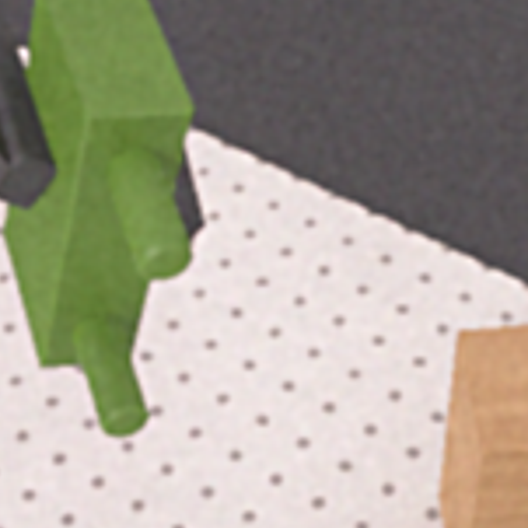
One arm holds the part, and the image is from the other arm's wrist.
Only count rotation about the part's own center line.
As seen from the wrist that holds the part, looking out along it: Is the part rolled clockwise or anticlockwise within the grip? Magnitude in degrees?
Clockwise, 26°
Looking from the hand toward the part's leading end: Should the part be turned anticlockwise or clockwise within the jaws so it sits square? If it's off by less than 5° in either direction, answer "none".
Anticlockwise
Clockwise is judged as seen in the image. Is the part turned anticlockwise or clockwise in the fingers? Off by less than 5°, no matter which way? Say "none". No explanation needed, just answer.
Anticlockwise
